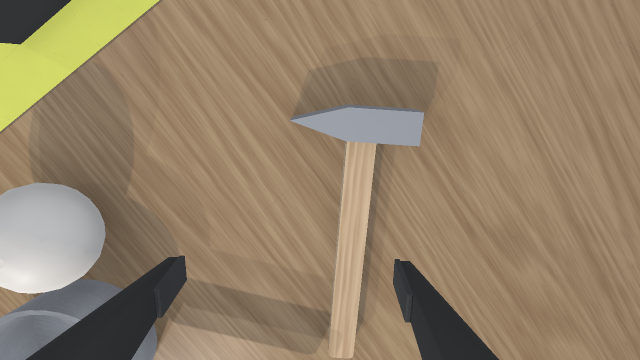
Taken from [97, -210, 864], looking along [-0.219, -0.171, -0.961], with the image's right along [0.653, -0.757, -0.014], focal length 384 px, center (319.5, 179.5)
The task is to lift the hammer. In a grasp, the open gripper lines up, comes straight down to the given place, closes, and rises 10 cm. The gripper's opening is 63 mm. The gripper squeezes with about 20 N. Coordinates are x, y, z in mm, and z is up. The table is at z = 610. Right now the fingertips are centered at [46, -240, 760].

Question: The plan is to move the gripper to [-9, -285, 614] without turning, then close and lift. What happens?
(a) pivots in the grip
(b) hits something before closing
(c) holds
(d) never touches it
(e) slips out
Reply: b
